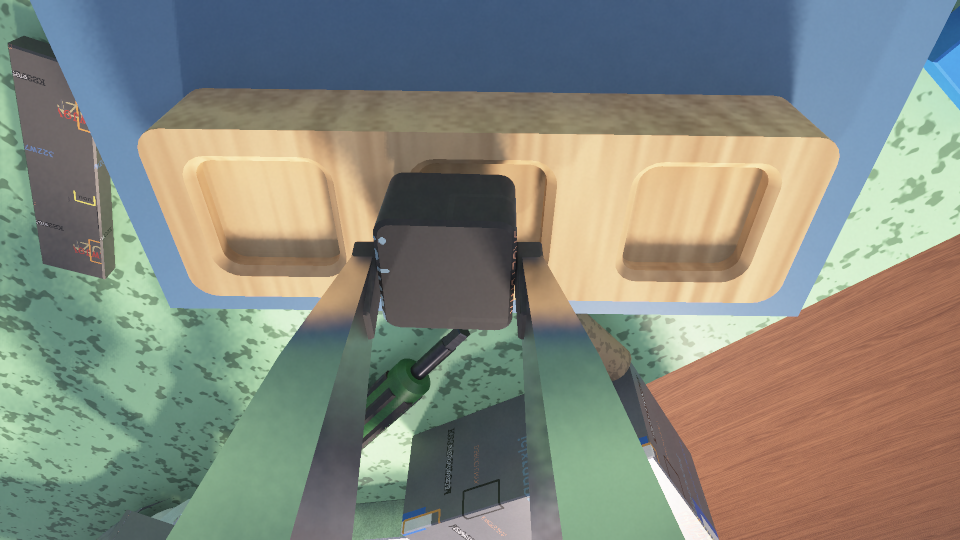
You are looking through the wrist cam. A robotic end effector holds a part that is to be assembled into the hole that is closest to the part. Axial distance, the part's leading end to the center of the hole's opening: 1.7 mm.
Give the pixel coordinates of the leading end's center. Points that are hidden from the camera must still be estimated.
(453, 225)
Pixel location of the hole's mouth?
(481, 224)
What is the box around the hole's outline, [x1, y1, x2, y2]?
[415, 167, 549, 273]
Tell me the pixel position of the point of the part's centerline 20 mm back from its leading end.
(445, 280)
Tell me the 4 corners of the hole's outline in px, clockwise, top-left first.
(415, 167), (549, 169), (539, 273), (422, 272)
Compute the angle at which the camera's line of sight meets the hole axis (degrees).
34°
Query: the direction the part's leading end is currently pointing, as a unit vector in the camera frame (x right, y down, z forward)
[0.03, -0.60, 0.80]
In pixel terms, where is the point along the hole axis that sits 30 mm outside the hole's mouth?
(480, 313)
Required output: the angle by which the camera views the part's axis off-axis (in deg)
33°
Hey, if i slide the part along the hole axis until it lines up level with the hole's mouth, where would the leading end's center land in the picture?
(453, 221)
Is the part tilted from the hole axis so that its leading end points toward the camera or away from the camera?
away
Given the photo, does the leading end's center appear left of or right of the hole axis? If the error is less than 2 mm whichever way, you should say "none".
left
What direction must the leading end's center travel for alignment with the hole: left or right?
right
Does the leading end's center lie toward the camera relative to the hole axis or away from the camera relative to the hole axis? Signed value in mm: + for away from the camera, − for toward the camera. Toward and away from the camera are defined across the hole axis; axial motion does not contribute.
-0.3
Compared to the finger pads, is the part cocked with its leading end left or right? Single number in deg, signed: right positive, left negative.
3
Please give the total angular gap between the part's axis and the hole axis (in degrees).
2°
